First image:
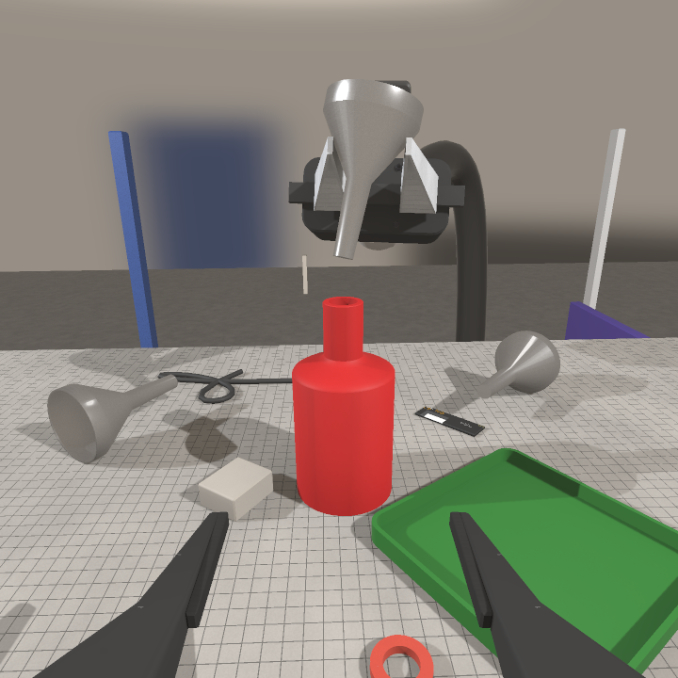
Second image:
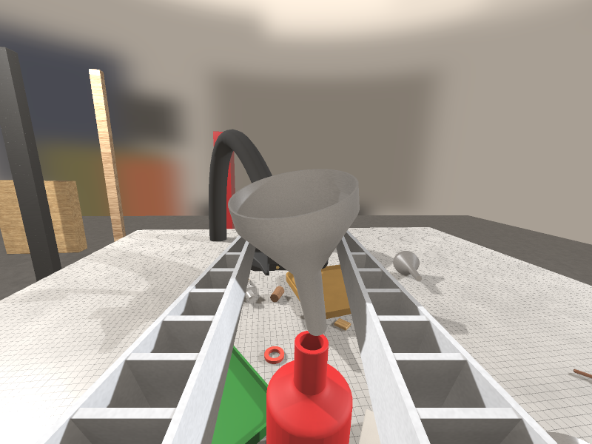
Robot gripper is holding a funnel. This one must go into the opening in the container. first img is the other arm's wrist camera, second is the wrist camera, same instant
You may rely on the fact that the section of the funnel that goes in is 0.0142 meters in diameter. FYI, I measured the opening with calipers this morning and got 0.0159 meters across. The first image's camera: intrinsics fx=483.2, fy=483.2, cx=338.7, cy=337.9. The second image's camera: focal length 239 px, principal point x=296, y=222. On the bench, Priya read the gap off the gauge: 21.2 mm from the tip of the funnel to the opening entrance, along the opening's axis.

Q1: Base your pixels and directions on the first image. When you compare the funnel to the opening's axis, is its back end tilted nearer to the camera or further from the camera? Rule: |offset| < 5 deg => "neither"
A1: further

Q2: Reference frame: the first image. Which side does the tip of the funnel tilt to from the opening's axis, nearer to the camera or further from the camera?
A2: nearer

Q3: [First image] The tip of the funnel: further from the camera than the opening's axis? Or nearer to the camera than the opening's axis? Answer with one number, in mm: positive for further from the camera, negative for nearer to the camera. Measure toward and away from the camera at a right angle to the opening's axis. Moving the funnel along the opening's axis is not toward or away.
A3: 14.4

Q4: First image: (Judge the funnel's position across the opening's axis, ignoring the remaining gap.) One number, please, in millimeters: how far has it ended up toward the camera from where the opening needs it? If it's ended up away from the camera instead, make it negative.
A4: -14.4 mm

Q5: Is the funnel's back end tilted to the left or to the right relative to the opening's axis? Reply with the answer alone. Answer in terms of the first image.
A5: right

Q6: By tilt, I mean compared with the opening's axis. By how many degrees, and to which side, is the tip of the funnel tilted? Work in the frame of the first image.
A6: 12° to the left
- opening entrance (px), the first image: x=343, y=301
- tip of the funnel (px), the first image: x=343, y=257
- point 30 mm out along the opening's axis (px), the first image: x=342, y=245
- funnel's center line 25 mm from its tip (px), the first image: x=352, y=212
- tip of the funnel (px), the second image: x=317, y=327
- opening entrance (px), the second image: x=311, y=341
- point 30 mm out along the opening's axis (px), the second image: x=313, y=299
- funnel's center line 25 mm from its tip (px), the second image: x=311, y=294
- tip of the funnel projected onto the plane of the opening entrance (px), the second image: x=315, y=358
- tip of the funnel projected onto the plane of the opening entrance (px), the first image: x=343, y=294

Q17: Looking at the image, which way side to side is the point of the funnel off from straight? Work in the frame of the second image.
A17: Right

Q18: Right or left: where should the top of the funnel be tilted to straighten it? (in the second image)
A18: right

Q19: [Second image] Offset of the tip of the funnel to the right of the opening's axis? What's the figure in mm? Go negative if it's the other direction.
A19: 2.8

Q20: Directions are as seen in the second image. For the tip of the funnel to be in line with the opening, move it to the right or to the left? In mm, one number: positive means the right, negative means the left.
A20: -2.8
